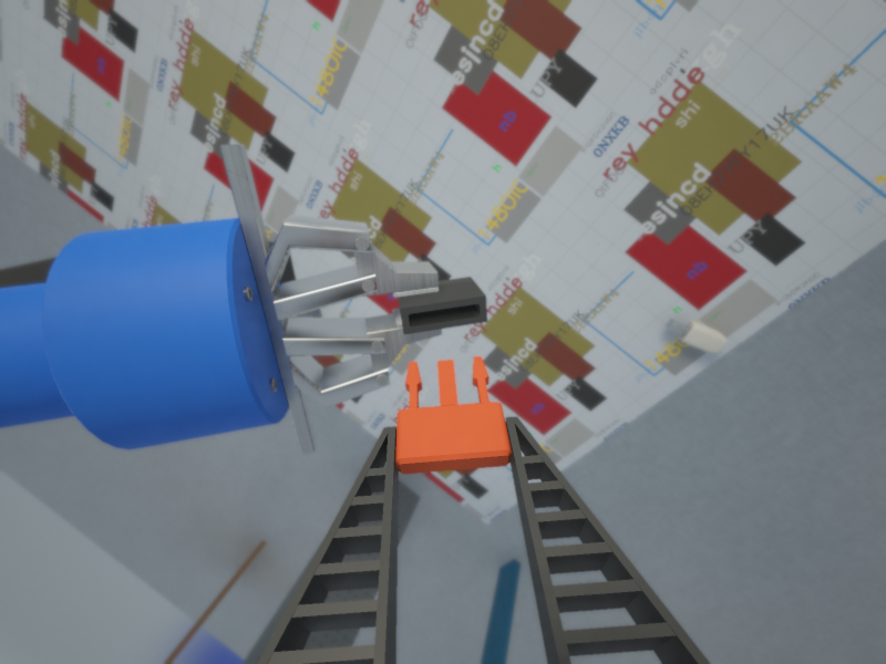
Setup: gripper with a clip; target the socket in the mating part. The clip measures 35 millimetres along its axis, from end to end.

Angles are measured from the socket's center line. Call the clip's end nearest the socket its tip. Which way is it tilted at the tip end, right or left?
right
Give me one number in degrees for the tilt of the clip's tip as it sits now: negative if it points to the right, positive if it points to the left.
-11°
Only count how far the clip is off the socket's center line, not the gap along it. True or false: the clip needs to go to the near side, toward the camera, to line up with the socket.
True
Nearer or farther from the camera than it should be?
farther
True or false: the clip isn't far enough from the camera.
False
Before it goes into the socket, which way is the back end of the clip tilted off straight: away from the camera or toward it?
The back end is tilted 17° away from the camera.
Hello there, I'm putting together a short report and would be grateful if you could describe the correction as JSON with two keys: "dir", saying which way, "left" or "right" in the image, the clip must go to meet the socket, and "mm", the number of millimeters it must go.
{"dir": "right", "mm": 5.6}
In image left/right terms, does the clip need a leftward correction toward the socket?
No
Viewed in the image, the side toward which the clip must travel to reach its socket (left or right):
Right
